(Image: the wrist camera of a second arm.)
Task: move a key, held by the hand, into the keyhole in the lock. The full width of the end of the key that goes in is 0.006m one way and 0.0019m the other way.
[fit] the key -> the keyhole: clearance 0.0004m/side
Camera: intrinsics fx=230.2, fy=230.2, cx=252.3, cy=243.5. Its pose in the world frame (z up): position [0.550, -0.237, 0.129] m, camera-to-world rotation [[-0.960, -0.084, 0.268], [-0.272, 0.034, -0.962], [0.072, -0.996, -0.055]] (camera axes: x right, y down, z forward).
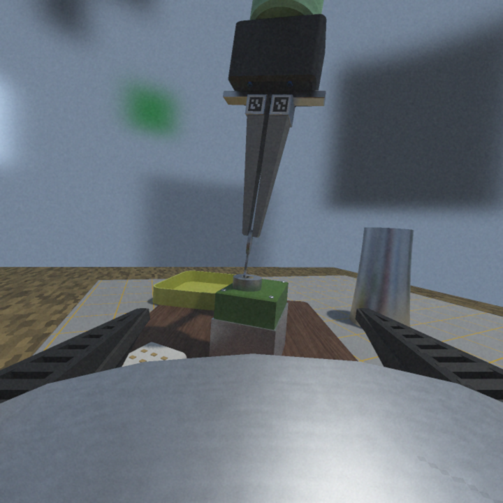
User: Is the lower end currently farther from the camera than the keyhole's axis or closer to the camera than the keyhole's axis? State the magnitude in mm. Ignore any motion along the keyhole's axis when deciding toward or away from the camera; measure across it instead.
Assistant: Unclear from this view: somewhere between 12 mm closer and 8 mm farther. I'd look again from closer, or from another side.
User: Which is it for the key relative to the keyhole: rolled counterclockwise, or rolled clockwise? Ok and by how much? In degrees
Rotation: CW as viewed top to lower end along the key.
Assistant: Can't tell exactly from this view: probably between 34° clockwise and 40° counterclockwise. I'd look again from closer, or from another side.
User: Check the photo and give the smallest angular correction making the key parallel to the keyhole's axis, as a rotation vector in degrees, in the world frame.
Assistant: [0, 5, 0]
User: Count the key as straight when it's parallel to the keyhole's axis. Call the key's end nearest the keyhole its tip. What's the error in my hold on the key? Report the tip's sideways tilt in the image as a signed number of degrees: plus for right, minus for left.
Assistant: -5°
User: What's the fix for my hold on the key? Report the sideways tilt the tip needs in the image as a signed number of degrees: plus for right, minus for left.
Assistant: 5°
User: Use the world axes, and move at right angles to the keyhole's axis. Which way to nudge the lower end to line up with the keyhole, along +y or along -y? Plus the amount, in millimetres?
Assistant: Can't tell exactly from this view: probably between 7 mm -y and 5 mm +y. A closer look or another angle would help.
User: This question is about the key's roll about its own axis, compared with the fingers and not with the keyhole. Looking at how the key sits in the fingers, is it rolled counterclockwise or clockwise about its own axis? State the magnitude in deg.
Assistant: Unclear from this view: probably between 50° clockwise and 23° counterclockwise. I'd look again from closer, or from another side.
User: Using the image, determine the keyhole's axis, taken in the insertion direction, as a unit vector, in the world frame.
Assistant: [0.00, 0.00, -1.00]
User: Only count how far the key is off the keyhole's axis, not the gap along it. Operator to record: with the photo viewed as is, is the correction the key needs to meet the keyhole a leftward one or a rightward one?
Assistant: Rightward
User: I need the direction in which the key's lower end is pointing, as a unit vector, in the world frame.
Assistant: [0.09, 0.00, -1.00]
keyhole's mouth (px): [247, 277]
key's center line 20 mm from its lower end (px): [247, 256]
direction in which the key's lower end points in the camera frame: [-0.16, 0.98, 0.07]
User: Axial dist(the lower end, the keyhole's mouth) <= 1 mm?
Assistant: yes
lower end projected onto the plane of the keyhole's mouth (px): [244, 277]
